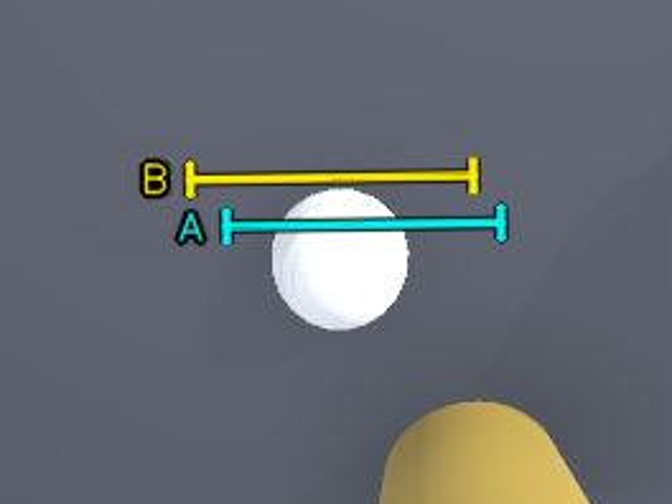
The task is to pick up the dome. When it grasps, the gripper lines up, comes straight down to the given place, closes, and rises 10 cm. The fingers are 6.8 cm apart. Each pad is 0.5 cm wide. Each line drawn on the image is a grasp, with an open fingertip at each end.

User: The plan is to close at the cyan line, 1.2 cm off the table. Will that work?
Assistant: No
